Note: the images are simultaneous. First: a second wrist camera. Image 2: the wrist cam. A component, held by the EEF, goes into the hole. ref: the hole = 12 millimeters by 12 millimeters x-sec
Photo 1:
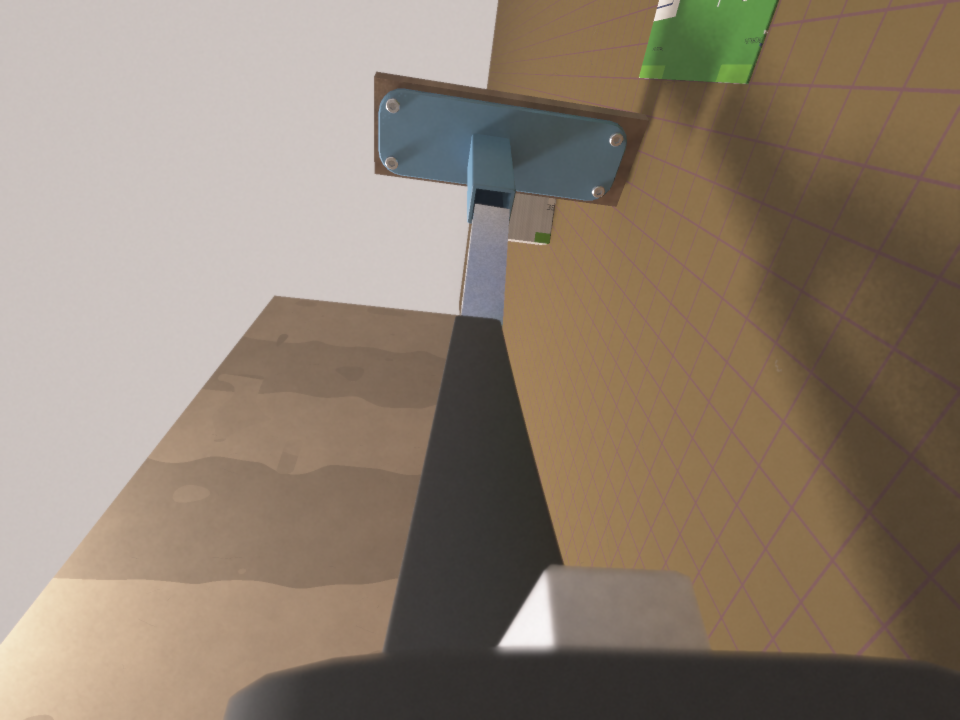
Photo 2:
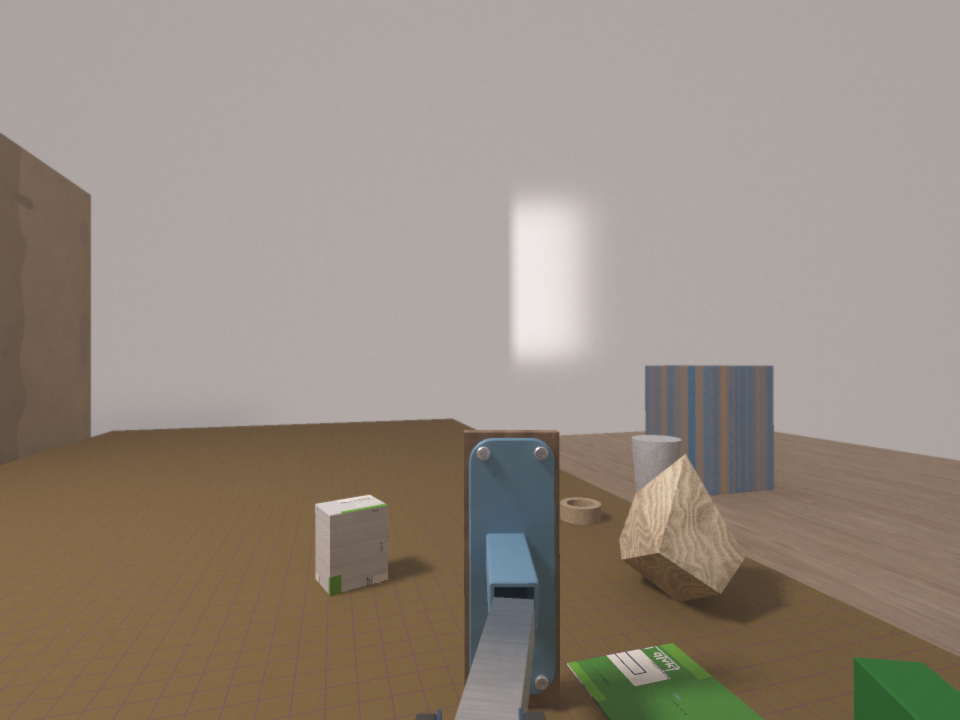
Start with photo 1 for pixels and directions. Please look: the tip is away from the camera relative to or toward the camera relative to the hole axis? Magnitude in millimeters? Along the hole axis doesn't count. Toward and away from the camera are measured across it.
Away, 0.6 mm

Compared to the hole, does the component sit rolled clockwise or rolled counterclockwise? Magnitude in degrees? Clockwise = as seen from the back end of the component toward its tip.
Counterclockwise, 1°

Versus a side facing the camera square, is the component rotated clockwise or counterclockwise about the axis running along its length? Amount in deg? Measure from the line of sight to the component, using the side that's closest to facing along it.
Clockwise, 4°

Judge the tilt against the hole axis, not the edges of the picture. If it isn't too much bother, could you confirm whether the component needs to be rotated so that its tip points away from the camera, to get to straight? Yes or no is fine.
Yes

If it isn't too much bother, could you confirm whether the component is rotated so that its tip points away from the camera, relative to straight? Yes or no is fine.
No

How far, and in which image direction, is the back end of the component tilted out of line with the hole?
5° to the left

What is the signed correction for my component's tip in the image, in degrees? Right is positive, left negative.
-5°
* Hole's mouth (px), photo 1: (490, 207)
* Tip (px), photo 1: (489, 219)
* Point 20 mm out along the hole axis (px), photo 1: (492, 239)
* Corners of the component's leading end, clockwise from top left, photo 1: (475, 203), (509, 208), (503, 235), (471, 230)
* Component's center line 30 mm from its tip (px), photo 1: (483, 286)
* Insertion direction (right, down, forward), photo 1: [-0.01, -0.72, 0.69]
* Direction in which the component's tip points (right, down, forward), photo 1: [0.07, -0.82, 0.57]
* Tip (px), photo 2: (514, 618)
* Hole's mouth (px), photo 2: (514, 607)
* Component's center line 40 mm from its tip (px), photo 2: (495, 709)
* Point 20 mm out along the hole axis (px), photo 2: (520, 646)
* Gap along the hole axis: 7.3 mm
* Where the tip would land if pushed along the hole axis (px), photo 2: (512, 605)
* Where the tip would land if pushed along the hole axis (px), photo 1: (489, 208)

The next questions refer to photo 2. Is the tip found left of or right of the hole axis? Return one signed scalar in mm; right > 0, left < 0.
-0.6
